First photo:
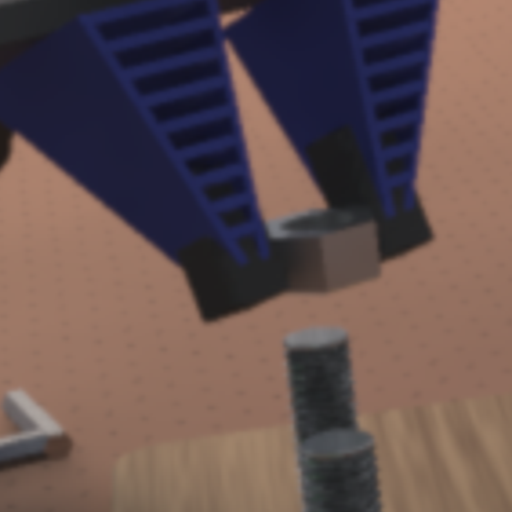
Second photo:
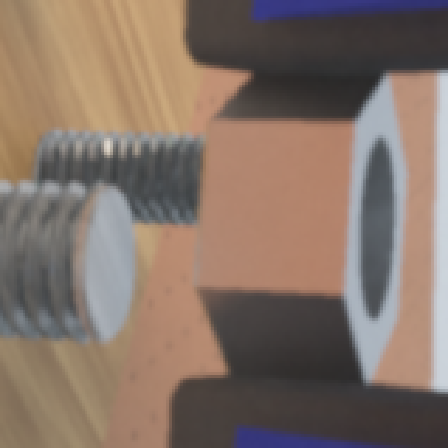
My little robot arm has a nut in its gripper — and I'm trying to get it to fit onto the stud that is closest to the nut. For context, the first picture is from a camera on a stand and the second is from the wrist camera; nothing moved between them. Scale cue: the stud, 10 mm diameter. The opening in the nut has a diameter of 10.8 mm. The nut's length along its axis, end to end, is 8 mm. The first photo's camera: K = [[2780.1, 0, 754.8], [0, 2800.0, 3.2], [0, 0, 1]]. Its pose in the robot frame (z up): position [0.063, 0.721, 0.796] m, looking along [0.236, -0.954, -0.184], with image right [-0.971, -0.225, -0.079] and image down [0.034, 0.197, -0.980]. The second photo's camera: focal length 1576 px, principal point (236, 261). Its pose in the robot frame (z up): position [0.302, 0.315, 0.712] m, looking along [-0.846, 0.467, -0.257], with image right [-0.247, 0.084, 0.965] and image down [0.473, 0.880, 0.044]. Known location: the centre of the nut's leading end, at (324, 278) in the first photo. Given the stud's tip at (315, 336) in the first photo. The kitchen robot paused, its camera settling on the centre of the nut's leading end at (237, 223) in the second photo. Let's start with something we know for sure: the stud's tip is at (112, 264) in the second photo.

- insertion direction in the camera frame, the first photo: [0.08, 0.98, 0.18]
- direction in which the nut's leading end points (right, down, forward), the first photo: [0.10, 0.98, 0.17]
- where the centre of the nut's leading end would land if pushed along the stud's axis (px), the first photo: (330, 330)
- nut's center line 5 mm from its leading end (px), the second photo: (319, 226)
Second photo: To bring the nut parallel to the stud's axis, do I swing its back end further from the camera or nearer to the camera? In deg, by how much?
further, 1°
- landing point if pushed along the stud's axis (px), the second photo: (113, 218)
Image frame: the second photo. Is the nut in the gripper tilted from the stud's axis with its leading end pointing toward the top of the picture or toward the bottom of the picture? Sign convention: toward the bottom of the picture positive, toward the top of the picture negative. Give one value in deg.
0
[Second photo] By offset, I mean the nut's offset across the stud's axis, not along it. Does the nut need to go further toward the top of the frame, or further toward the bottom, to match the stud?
Further toward the bottom
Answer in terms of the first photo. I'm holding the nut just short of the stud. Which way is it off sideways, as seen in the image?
Right.
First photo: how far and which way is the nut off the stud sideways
2.2 mm right
